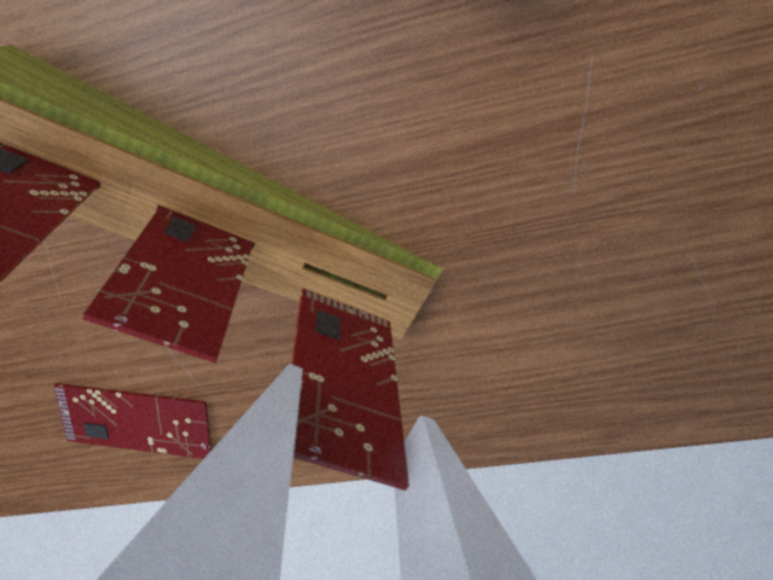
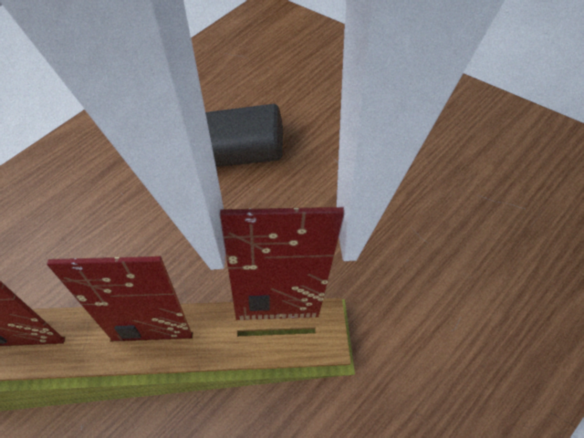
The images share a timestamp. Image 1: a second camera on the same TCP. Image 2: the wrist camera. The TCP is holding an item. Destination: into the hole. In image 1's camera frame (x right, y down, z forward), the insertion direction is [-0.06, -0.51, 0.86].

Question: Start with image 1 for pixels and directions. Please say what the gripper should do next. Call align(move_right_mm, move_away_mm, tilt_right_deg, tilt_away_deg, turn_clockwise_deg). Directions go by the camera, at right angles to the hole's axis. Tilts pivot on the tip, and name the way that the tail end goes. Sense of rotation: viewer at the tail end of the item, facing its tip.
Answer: align(0.0, 0.0, 0, 0, 0)
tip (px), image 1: (346, 306)
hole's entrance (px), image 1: (346, 282)
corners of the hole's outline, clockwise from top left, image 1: (305, 263), (388, 296), (385, 301), (302, 269)
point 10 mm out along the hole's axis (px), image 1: (346, 299)
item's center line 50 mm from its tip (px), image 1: (346, 430)
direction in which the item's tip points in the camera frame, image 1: [-0.06, -0.51, 0.86]
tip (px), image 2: (277, 316)
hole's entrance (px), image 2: (276, 331)
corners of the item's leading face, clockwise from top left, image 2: (236, 316), (318, 313), (318, 317), (235, 320)
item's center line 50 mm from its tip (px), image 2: (281, 237)
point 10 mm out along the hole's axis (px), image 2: (277, 321)
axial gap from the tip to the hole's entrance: 14 mm
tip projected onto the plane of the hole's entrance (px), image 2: (276, 331)
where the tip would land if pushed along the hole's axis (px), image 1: (346, 282)

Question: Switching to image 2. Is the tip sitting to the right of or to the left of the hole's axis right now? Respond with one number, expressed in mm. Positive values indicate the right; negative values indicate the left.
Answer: 0
